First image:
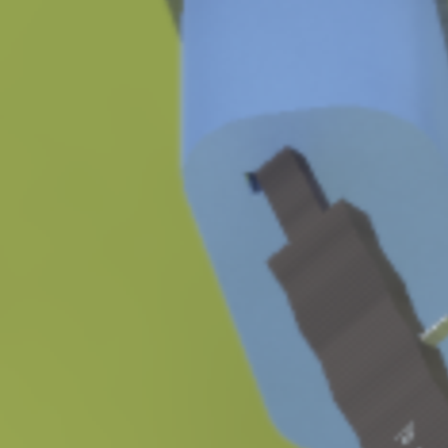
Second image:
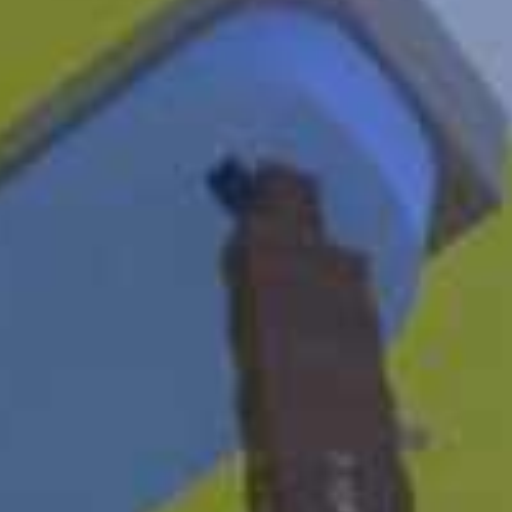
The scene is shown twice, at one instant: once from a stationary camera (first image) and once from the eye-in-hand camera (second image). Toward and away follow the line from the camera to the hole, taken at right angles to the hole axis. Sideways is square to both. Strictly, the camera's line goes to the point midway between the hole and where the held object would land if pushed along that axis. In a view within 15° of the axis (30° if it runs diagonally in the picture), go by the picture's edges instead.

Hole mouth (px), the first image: [276, 181]
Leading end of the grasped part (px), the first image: [278, 163]
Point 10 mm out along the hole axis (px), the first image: [278, 274]
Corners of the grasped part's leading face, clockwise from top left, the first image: [253, 172], [287, 143], [303, 154], [270, 182]
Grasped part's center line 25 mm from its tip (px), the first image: [392, 386]
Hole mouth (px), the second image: [238, 194]
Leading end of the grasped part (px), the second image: [282, 180]
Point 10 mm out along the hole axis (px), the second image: [219, 239]
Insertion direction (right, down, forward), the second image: [0.03, -0.38, 0.92]
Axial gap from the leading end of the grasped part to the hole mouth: 1 mm
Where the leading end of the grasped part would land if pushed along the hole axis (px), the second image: [284, 176]
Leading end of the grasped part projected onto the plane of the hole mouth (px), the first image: [278, 155]

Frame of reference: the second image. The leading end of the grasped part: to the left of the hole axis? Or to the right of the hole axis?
Right

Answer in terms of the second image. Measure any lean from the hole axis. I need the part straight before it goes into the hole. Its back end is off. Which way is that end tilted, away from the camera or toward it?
Away from the camera.

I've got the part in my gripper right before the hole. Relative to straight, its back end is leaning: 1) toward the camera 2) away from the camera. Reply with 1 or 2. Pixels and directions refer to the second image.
2

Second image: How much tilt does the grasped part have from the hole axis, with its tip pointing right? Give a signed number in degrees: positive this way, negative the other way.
-15.0

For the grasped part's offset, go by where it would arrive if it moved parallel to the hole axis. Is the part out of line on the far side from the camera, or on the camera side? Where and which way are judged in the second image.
On the camera side, 2 mm.

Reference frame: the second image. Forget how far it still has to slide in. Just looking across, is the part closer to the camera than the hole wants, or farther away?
closer

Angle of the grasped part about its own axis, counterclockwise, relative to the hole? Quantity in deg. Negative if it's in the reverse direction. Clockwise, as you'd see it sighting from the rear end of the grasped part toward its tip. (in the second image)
28.3

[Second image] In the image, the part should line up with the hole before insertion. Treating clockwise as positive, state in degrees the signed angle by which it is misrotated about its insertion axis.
-28.3°
